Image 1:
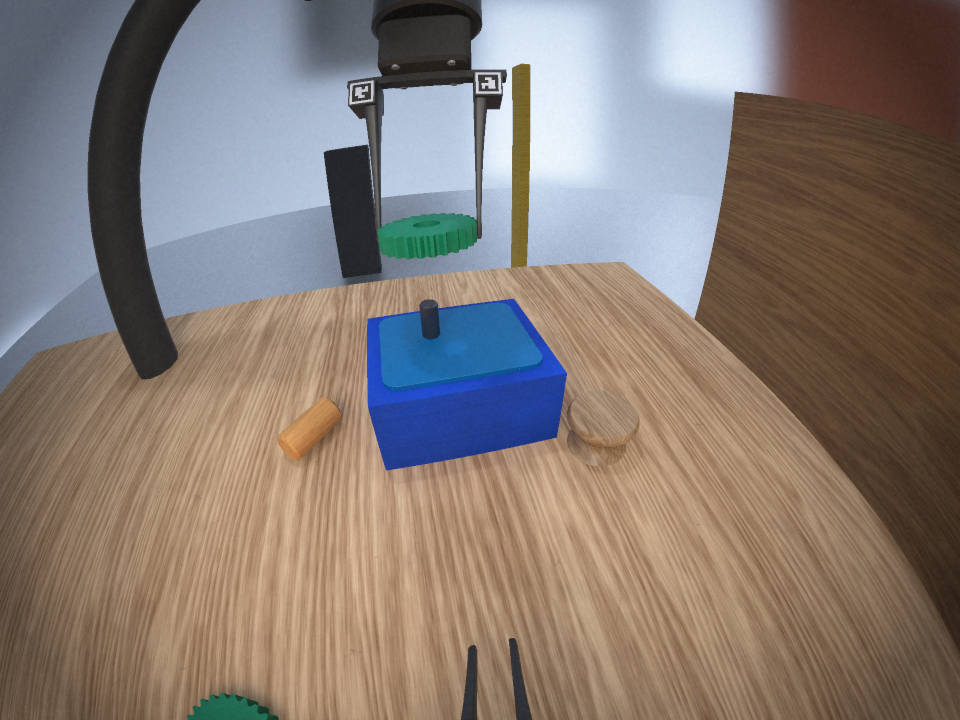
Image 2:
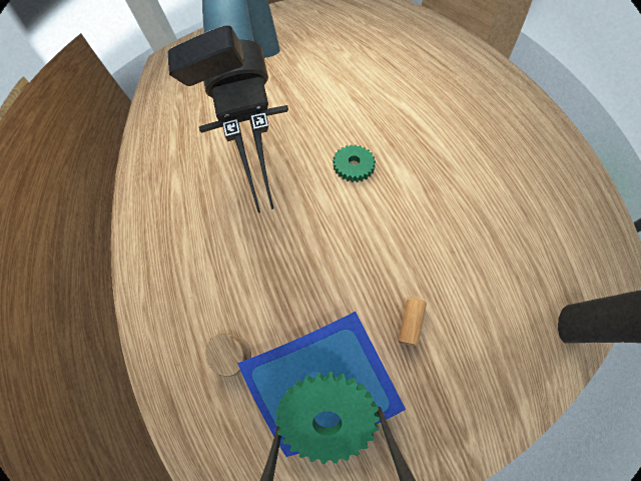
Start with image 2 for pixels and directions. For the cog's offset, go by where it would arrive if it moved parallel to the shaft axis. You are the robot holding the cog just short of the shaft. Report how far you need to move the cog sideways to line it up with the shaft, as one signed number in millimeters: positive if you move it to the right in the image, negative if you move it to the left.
+6 mm
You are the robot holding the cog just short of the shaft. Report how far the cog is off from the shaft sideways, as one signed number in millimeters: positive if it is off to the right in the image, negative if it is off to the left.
-6 mm
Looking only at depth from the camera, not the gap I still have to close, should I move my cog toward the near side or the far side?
Toward the far side.
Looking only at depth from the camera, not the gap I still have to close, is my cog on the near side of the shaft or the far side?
It's on the near side.
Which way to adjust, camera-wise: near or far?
Far.
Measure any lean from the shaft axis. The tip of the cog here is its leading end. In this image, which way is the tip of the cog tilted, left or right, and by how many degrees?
Left, 2.4 degrees
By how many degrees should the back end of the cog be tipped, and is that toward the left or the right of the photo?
2.4°, toward the left.
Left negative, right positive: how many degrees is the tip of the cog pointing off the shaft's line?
-2.4°
